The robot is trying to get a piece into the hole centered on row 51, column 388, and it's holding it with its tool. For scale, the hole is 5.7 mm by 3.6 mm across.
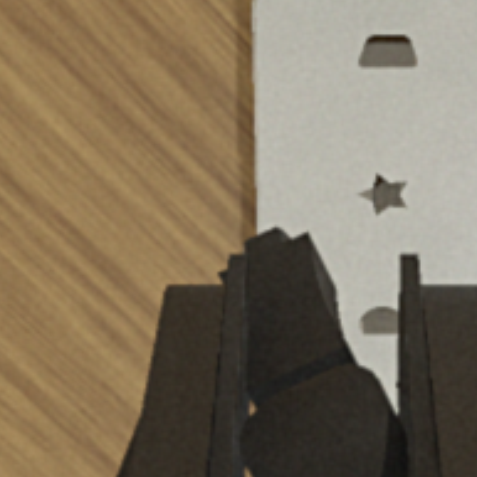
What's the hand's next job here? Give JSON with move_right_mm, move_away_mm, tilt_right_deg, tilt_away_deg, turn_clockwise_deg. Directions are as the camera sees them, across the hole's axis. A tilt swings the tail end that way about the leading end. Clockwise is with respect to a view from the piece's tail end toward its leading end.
{"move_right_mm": 11.2, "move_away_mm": -10.8, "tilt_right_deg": -12, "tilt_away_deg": 2, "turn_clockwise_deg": 21}
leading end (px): (266, 245)
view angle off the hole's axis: 30°
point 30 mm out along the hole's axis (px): (403, 247)
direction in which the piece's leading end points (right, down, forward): [-0.21, -0.39, 0.90]
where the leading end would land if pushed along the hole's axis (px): (271, 148)
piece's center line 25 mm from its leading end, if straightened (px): (254, 454)
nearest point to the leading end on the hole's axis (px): (395, 141)
